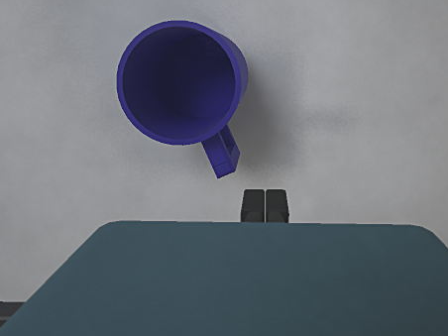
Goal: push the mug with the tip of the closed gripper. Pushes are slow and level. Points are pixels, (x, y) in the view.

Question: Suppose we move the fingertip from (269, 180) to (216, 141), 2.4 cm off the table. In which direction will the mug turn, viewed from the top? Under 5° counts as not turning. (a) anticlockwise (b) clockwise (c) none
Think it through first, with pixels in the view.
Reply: In the view, it goes mostly left.
The center of mass is at (198, 86).
The push's line passes below the center of mass.
Pushing left, below the center of mass, turns it clockwise.
Answer: b
